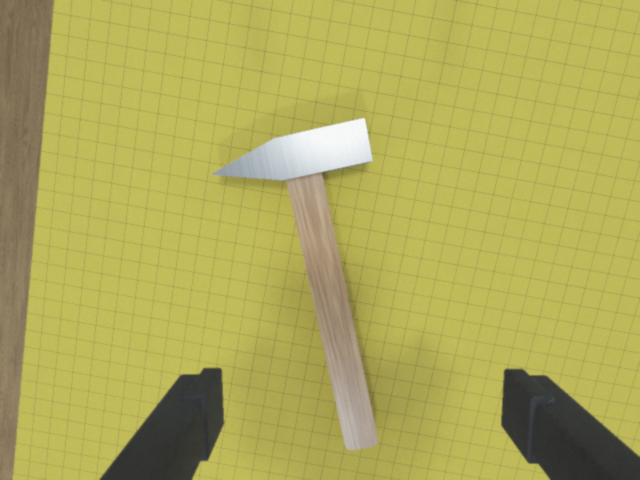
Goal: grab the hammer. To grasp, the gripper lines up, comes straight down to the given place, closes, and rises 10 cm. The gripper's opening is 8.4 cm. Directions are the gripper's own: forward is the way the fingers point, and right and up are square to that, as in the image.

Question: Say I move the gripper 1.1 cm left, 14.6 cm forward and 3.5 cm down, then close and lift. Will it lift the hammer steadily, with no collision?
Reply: No.
